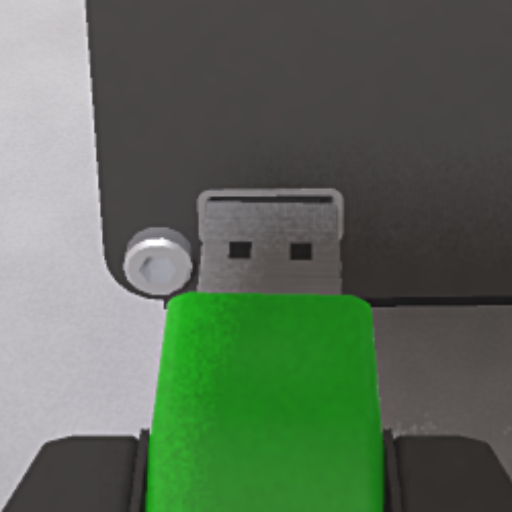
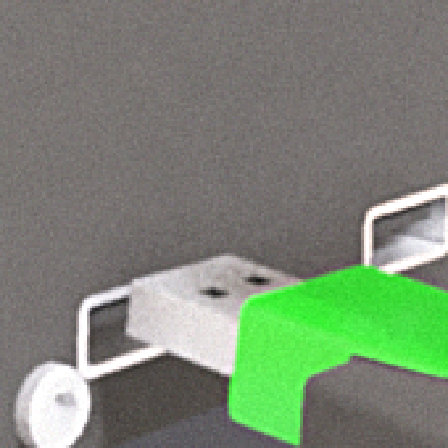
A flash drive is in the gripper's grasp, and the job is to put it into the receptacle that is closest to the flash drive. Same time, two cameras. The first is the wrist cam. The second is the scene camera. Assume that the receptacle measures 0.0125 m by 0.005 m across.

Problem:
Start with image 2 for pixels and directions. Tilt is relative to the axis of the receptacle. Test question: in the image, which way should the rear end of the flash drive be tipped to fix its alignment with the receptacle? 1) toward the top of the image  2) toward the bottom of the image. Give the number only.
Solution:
1
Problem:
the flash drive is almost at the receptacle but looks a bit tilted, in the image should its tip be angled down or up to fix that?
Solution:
its tip should be angled down.
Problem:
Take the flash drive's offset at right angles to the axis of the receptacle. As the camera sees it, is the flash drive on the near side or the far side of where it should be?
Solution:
the near side
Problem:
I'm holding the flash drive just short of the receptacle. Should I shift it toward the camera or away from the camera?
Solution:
I should shift it away from the camera.
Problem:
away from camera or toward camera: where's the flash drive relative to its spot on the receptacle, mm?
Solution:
toward camera, 1.0 mm
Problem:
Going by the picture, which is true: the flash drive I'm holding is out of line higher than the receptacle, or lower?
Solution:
higher
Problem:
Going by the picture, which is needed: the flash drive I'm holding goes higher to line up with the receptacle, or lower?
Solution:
lower
